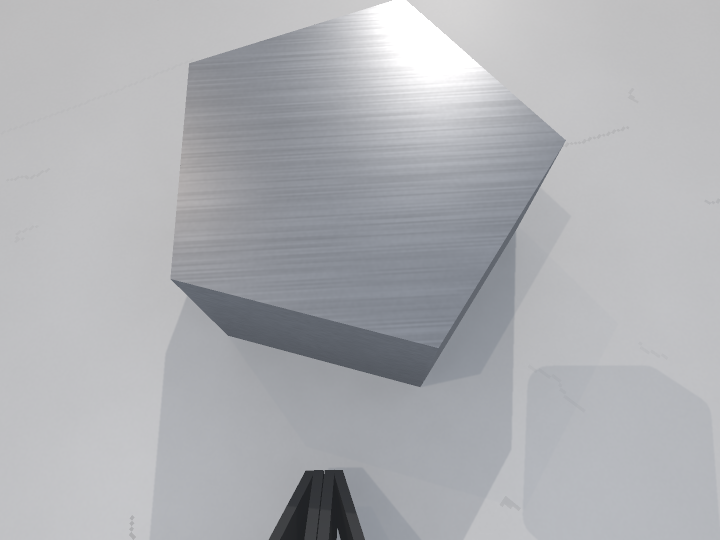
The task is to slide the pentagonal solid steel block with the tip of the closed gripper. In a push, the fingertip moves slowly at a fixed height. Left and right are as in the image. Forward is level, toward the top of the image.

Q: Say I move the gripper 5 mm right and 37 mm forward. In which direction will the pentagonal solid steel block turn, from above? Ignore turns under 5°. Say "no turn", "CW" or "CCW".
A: no turn
